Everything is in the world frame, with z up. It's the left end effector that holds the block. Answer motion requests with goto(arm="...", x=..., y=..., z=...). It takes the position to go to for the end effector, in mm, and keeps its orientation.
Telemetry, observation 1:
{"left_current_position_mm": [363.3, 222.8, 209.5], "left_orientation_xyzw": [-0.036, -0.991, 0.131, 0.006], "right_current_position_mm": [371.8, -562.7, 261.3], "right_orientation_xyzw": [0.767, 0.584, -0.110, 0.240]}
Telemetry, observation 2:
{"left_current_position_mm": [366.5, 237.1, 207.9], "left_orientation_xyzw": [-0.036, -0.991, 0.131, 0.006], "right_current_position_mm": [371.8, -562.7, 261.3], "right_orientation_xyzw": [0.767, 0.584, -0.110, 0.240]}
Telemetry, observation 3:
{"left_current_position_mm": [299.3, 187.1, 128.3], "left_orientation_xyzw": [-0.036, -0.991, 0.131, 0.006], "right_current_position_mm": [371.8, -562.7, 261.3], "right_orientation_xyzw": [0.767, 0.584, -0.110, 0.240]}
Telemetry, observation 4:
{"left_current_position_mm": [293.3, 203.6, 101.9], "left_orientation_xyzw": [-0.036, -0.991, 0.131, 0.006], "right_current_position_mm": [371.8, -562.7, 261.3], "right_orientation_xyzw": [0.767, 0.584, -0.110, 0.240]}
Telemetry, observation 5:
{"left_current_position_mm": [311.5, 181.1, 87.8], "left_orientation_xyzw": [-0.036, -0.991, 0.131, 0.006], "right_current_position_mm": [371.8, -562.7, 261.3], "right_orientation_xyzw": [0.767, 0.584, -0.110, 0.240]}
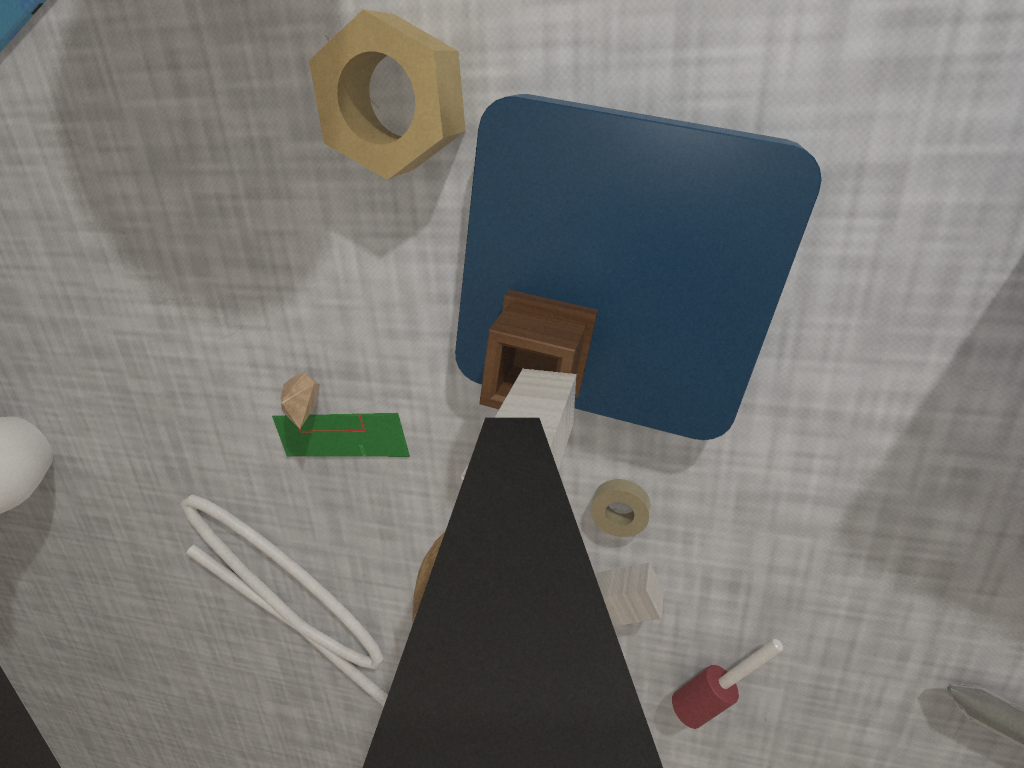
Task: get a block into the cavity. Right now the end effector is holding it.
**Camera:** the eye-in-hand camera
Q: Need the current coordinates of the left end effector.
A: [311.5, 181.1, 87.8]
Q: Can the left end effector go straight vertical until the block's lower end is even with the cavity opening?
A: goto(arm="left", x=311.5, y=181.1, z=87.0)
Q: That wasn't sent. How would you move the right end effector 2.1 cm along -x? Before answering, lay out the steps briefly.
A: Now at [371.8, -562.7, 261.3]
Move by [-21.0, 0.0, 0.0]
x: 371.8 - 21.0 = 350.8
y: -562.7 + 0.0 = -562.7
z: 261.3 + 0.0 = 261.3
=> goto(arm="right", x=350.8, y=-562.7, z=261.3)
